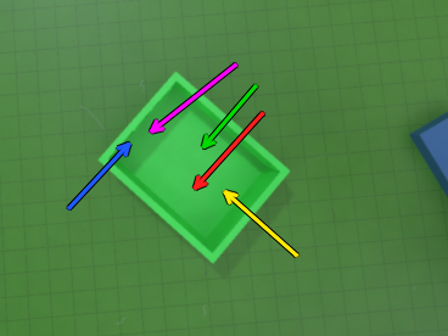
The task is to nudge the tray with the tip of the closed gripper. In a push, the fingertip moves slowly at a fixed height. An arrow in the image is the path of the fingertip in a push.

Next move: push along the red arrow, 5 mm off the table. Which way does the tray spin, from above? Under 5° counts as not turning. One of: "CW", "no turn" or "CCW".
CW
